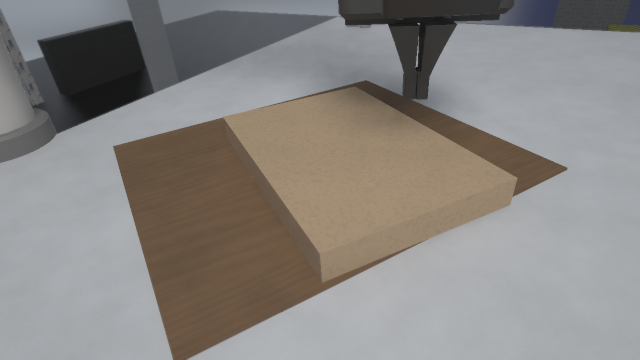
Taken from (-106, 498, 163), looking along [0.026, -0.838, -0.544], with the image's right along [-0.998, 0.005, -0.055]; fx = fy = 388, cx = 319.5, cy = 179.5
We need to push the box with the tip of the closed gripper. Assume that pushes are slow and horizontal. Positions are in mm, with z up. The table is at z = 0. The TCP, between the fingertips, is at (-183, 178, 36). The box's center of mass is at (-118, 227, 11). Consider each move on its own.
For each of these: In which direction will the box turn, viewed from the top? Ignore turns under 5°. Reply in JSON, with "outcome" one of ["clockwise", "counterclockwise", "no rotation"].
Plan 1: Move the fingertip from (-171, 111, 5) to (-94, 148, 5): {"outcome": "counterclockwise"}
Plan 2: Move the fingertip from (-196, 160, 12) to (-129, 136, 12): {"outcome": "counterclockwise"}
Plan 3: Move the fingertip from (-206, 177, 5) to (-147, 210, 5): {"outcome": "no rotation"}
